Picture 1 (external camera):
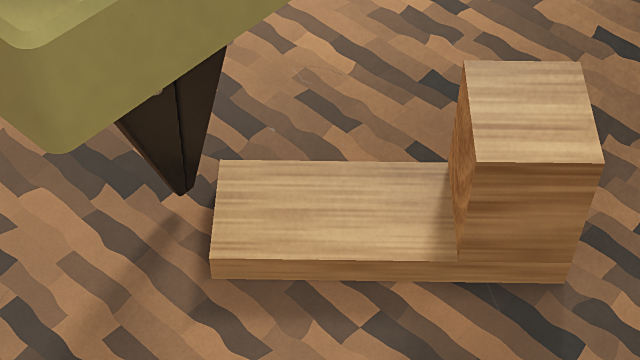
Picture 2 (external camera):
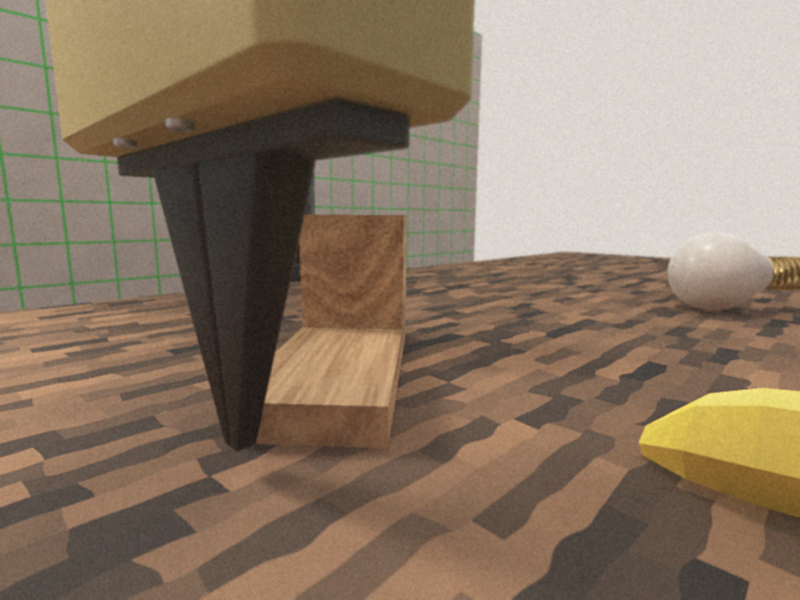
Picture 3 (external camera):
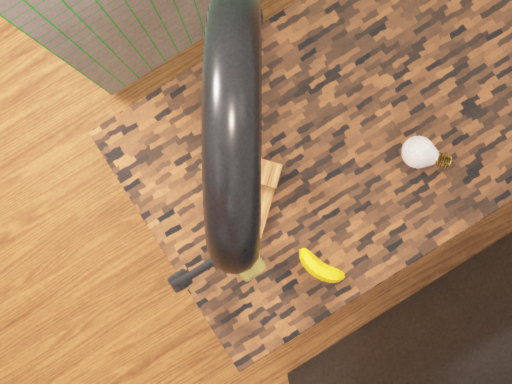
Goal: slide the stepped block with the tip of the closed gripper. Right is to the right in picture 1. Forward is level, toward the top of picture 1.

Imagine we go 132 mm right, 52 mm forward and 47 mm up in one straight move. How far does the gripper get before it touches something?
About 12 mm
